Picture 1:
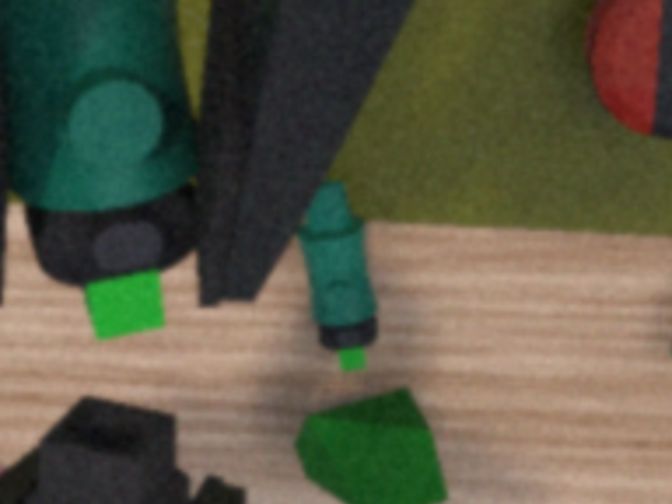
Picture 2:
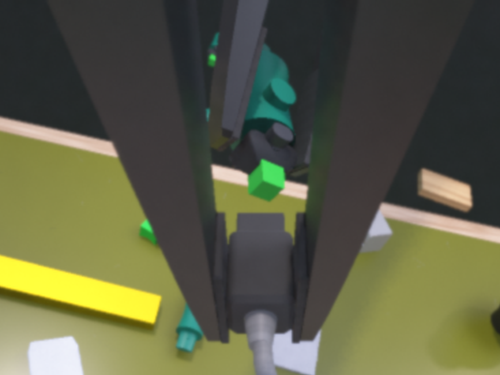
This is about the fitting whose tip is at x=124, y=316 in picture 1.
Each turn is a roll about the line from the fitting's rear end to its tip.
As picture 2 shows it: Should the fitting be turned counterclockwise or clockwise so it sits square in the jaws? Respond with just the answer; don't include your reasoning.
counterclockwise
